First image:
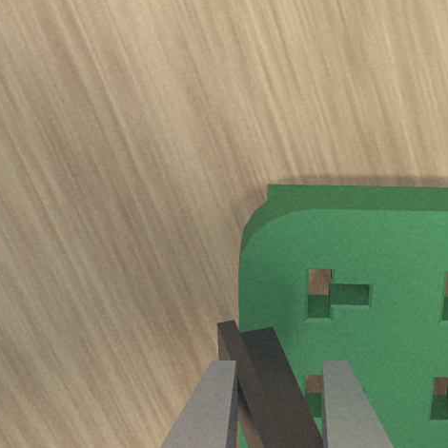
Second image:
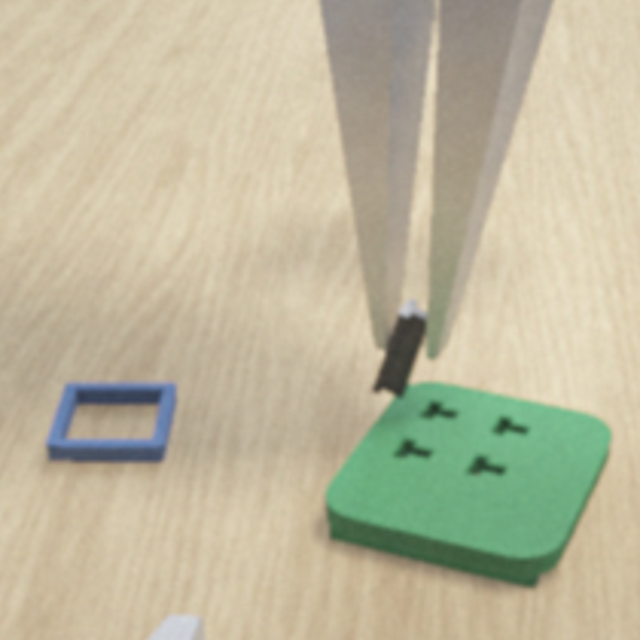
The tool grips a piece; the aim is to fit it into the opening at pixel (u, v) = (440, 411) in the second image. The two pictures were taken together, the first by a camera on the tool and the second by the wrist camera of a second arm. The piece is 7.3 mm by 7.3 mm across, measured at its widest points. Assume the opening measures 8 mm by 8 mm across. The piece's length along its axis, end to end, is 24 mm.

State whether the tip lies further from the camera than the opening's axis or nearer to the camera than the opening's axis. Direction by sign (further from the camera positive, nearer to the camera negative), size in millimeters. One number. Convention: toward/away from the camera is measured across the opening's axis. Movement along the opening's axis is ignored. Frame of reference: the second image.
1.0
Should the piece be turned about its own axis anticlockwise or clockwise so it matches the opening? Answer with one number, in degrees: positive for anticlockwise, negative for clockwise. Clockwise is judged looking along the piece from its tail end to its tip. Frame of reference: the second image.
-1
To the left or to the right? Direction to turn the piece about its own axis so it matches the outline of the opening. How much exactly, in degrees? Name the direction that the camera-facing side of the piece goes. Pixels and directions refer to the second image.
1 deg left
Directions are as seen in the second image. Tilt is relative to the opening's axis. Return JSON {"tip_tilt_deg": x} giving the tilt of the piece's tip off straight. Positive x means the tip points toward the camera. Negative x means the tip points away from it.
{"tip_tilt_deg": -7}
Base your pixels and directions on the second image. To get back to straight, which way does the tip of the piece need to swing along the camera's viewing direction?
Toward the camera
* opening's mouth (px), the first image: [338, 296]
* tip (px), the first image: [245, 339]
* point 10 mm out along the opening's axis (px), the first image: [341, 345]
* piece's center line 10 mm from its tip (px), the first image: [266, 391]
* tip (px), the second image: [389, 390]
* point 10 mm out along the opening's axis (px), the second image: [442, 376]
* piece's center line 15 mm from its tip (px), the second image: [407, 342]
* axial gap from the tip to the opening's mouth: 5.2 mm
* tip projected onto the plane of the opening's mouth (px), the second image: [389, 408]
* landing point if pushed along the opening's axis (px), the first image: [247, 314]
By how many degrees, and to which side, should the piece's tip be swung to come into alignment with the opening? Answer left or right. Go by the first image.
17 degrees, right
